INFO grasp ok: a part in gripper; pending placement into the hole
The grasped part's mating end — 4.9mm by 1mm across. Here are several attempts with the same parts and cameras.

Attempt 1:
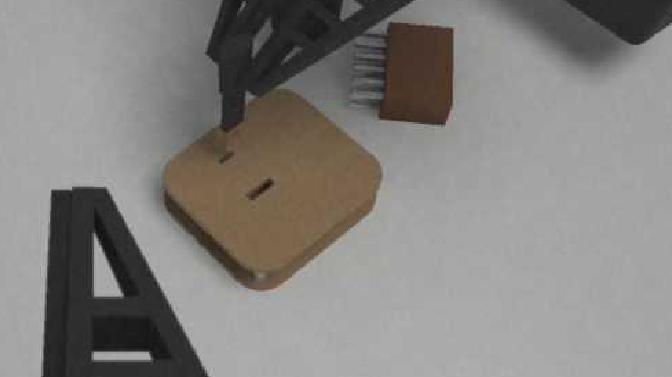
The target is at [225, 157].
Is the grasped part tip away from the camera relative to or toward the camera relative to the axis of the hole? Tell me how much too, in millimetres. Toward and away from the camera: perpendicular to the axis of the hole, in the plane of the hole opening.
Toward, 0.1 mm
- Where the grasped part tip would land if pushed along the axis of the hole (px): [230, 158]
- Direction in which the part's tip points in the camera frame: [0.09, 0.49, 0.87]

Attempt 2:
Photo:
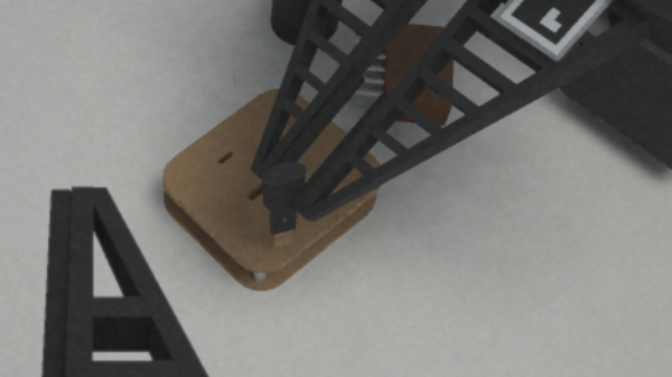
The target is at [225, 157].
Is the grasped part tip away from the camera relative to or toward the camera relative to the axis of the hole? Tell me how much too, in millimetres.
Toward, 29.1 mm
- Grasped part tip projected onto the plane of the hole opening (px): [281, 248]
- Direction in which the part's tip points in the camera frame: [0.16, 0.38, 0.91]

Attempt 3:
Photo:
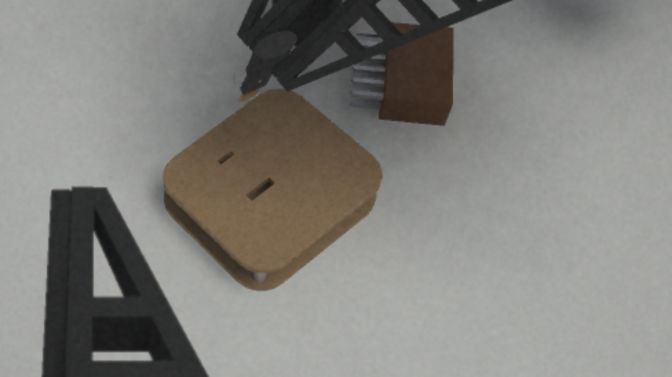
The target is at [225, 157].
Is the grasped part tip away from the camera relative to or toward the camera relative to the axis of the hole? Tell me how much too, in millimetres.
Away, 5.4 mm
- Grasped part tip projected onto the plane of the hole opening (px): [243, 143]
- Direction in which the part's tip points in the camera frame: [0.00, 0.14, 0.99]

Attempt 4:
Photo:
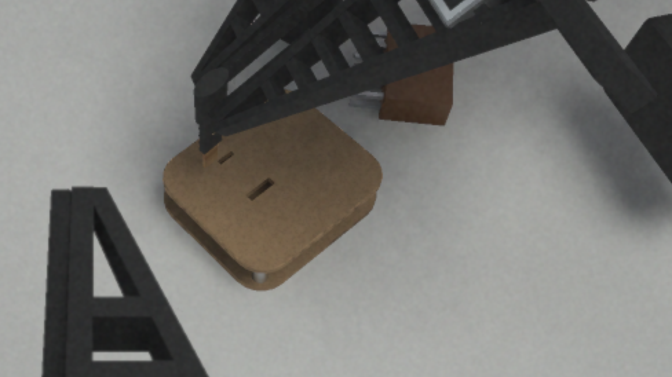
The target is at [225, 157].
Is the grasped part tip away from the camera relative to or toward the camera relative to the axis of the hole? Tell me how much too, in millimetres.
Toward, 4.8 mm
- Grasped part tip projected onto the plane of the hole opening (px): [210, 170]
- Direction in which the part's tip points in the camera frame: [0.10, 0.38, 0.92]

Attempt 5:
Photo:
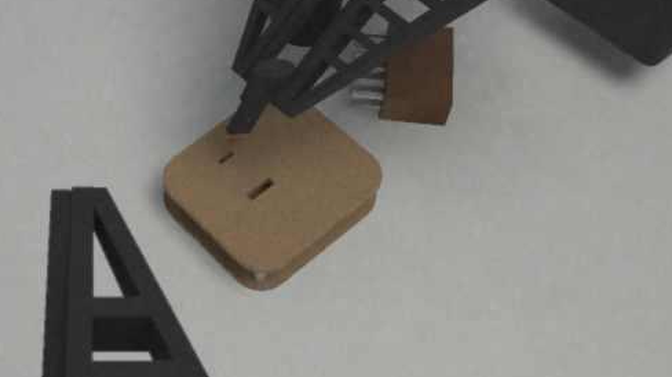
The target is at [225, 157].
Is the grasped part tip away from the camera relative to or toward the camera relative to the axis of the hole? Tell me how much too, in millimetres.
Away, 1.6 mm
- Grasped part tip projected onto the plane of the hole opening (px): [227, 153]
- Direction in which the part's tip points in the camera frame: [-0.15, 0.37, 0.92]

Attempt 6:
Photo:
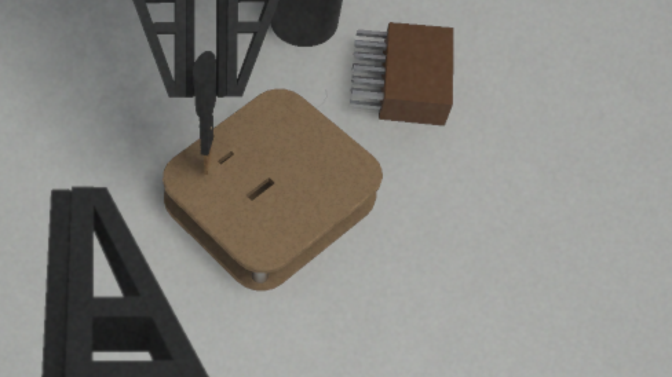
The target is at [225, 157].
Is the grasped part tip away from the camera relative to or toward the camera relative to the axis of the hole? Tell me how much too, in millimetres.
Toward, 5.0 mm
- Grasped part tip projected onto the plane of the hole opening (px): [208, 170]
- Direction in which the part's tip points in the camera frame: [0.11, 0.53, 0.84]

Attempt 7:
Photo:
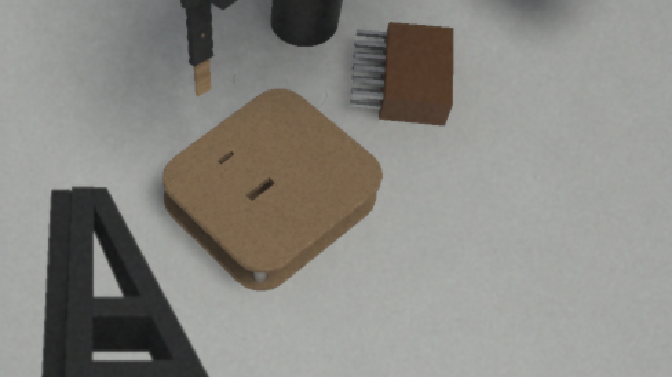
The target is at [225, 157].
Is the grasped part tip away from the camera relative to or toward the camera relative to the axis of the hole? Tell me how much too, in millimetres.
Away, 4.4 mm
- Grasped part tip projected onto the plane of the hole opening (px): [202, 145]
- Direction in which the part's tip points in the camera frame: [0.12, 0.69, 0.71]
